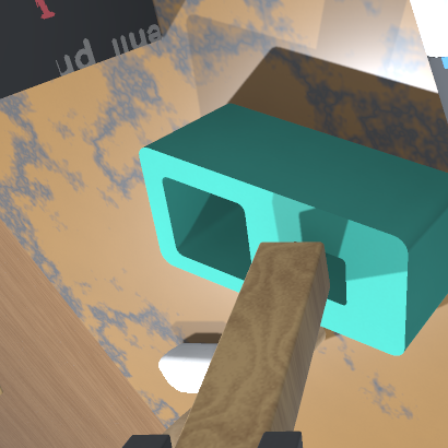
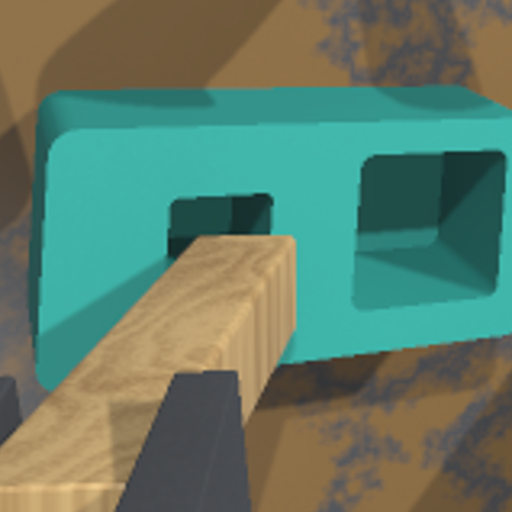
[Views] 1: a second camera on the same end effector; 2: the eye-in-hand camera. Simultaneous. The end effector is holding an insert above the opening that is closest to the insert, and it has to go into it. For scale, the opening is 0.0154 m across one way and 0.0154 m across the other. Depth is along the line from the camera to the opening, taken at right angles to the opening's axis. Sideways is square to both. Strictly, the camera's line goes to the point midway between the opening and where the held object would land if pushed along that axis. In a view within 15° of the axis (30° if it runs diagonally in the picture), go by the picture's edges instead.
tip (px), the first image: [295, 265]
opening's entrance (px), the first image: [319, 273]
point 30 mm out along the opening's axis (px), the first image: [235, 354]
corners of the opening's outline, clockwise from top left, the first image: [292, 240], [345, 260], [346, 306], [296, 286]
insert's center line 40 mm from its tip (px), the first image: [251, 400]
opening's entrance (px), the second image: [219, 244]
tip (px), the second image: [246, 283]
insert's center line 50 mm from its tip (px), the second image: [133, 442]
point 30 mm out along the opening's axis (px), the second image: [264, 315]
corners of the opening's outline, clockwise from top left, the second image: [170, 198], [273, 192], [267, 288], [163, 298]
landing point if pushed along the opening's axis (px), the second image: [240, 273]
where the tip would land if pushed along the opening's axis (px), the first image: [307, 254]
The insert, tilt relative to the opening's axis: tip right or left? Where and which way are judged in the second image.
right
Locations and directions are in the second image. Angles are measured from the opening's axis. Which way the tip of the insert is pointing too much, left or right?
It points too much to the right.
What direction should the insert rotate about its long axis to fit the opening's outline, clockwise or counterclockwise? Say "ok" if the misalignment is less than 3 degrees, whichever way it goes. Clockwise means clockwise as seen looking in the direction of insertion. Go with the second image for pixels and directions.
clockwise
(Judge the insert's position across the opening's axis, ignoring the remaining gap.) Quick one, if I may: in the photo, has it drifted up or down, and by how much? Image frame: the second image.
Down, 5.1 mm
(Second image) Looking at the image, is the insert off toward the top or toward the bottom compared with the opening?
It's off toward the bottom of the image.
